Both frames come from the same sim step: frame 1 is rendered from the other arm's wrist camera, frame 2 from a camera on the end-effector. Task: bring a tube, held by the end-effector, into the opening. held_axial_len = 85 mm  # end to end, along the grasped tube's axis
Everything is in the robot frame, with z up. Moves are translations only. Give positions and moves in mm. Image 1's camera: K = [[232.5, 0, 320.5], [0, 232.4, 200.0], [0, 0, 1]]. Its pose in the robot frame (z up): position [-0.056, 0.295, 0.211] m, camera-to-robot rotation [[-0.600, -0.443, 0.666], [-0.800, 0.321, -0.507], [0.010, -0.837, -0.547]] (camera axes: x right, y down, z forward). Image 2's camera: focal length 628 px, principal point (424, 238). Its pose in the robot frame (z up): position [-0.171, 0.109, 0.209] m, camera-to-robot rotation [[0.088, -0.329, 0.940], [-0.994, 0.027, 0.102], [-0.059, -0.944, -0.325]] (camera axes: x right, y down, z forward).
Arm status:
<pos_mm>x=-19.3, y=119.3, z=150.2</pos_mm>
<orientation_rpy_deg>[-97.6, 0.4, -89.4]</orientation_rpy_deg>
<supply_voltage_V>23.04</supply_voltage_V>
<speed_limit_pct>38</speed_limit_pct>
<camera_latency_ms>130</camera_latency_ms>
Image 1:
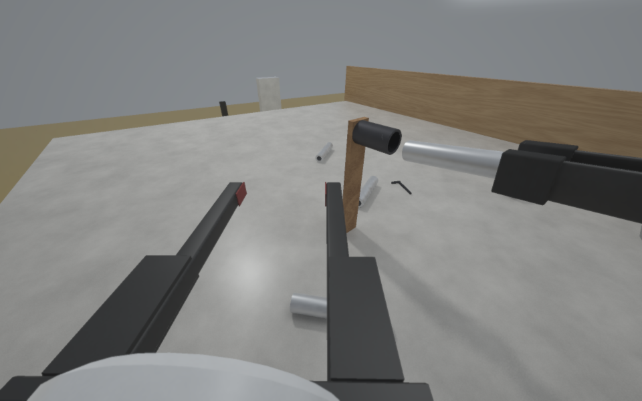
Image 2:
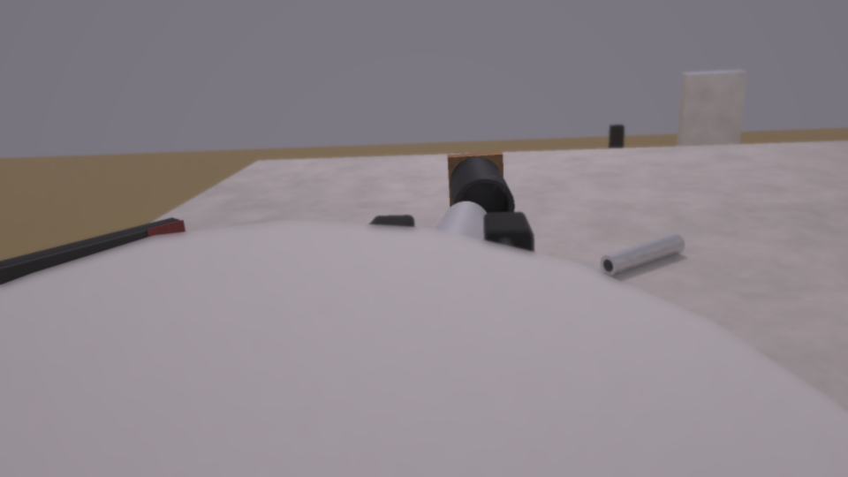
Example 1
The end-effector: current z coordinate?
150.2
